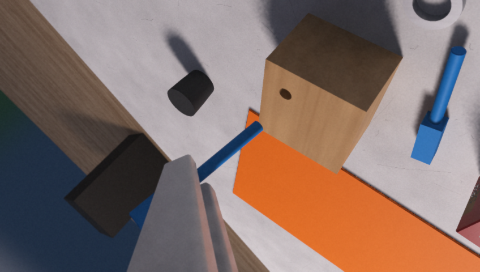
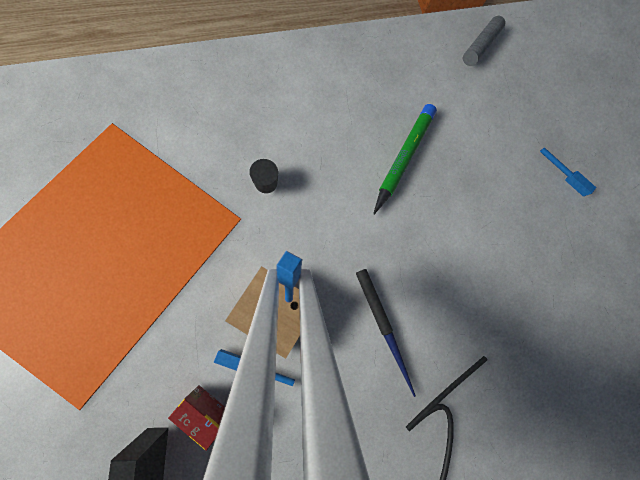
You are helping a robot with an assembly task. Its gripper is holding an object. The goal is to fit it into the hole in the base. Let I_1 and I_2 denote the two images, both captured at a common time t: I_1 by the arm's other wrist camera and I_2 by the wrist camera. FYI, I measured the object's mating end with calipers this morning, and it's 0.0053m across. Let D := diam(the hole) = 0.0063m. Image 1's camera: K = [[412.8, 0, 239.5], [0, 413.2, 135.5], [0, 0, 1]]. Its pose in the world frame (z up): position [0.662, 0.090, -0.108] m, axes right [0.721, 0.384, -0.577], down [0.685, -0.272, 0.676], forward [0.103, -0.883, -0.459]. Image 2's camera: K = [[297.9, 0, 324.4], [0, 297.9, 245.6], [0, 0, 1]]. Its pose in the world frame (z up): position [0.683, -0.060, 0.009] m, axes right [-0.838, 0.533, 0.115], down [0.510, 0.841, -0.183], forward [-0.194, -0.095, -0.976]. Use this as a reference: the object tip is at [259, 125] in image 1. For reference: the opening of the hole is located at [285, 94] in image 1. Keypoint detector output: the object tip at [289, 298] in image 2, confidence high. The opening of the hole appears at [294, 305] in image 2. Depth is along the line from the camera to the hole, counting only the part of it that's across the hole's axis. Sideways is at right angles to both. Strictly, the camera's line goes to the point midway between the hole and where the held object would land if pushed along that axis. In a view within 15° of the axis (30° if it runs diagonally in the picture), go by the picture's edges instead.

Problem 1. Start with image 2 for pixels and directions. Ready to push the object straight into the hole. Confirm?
Not yet. Swing the object's back end 15° toward the bottom of the picture, pivoting on its tip. Move the object 4 mm to the right and 5 mm toward the bottom of the picture. Then push it straight in.
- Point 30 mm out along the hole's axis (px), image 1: [246, 141]
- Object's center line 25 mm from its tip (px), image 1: [215, 162]
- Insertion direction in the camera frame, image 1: [0.58, -0.68, 0.46]
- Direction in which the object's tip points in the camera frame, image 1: [0.74, -0.62, 0.26]
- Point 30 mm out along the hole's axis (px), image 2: [295, 306]
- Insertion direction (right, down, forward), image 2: [-0.11, 0.18, 0.98]
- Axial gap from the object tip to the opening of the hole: 17 mm
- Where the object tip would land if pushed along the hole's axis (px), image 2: [289, 299]
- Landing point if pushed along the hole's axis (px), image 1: [280, 100]
